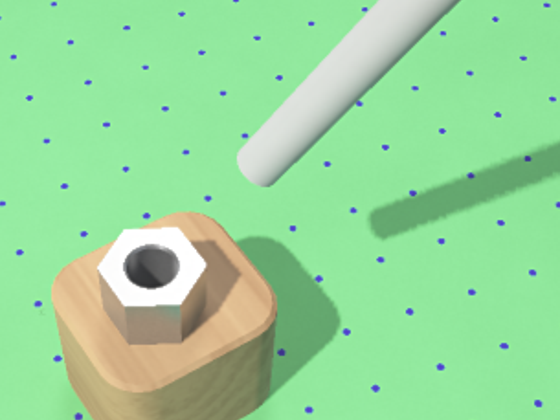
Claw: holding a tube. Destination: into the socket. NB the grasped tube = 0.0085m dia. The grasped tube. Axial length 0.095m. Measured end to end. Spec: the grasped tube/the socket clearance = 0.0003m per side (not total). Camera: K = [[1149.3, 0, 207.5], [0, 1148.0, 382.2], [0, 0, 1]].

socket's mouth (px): [151, 266]
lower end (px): [258, 166]
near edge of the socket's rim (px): [151, 286]
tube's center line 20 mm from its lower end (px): [322, 99]
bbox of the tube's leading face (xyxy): [237, 145, 278, 187]
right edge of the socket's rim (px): [177, 266]
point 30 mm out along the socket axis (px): [143, 152]
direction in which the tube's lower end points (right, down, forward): [-0.49, 0.39, 0.78]
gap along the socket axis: 13.8 mm
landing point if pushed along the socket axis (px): [255, 216]
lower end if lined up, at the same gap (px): [148, 217]

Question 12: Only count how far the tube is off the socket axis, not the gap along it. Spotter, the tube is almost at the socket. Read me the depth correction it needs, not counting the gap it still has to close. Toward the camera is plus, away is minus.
+11.3 mm

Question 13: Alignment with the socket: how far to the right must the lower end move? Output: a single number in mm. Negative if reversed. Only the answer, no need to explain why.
-19.0

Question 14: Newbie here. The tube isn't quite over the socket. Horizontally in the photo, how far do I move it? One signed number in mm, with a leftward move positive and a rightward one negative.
+19.0 mm

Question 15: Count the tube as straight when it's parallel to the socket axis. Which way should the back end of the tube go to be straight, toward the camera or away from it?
Away from the camera, by 4°.
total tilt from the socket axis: 30°
